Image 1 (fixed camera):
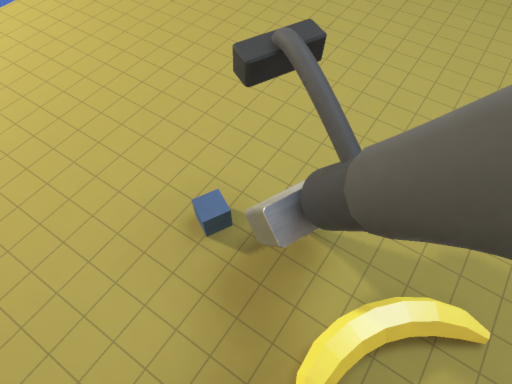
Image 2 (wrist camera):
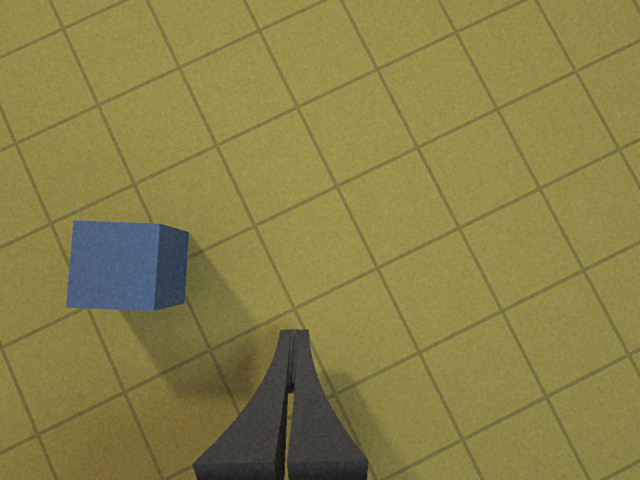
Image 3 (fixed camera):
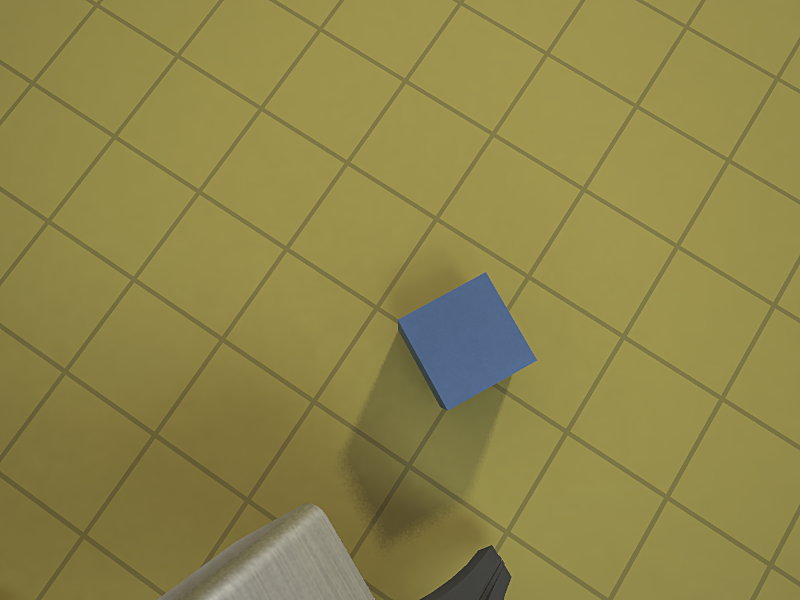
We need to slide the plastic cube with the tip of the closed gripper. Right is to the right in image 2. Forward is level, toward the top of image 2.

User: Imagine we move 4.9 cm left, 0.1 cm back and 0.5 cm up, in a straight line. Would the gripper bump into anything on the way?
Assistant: No.

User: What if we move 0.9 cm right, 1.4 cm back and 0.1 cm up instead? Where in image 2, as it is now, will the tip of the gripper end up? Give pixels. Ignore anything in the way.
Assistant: (319, 372)

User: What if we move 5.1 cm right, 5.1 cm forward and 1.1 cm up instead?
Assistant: (439, 190)

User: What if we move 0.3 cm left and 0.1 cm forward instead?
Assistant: (286, 330)

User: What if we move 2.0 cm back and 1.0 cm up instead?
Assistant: (292, 397)

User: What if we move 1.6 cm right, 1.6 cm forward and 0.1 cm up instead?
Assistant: (337, 290)
